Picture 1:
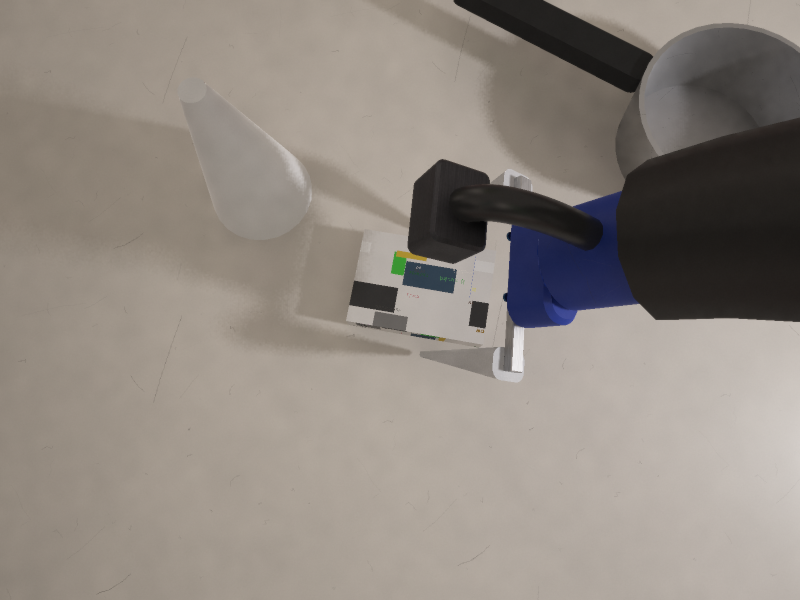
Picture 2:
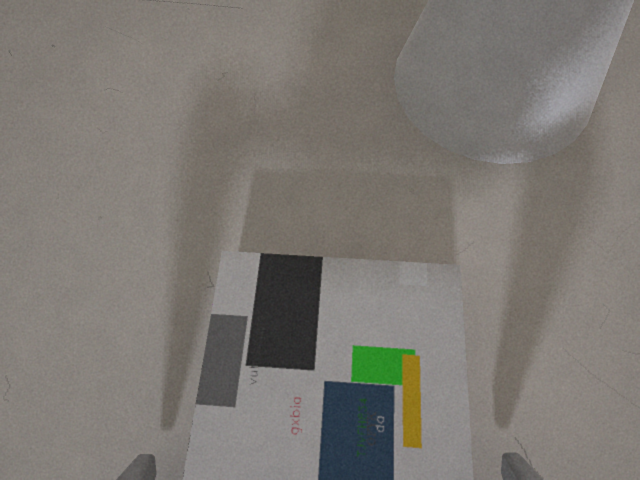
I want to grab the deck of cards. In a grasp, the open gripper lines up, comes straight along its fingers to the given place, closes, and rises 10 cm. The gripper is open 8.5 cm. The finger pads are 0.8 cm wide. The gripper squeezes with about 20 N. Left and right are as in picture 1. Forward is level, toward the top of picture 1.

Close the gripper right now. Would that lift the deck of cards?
Yes.
